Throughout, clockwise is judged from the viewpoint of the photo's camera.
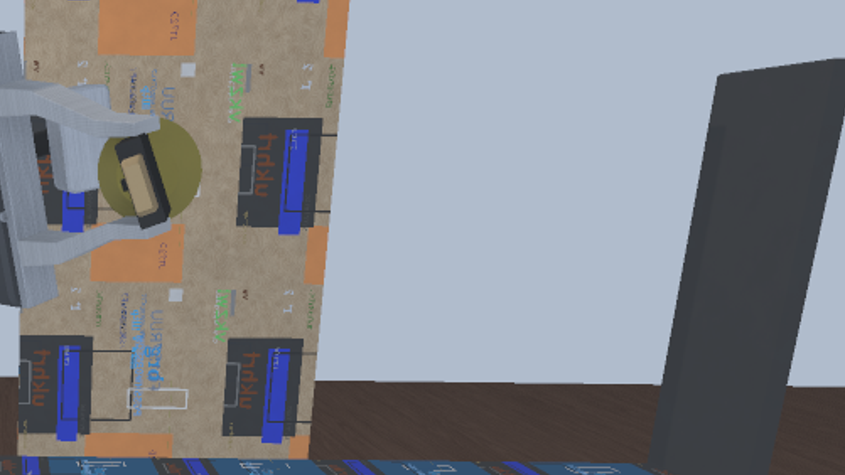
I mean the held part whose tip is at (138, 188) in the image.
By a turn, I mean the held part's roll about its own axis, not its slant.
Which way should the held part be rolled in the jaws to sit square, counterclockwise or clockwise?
clockwise

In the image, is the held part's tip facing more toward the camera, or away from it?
toward
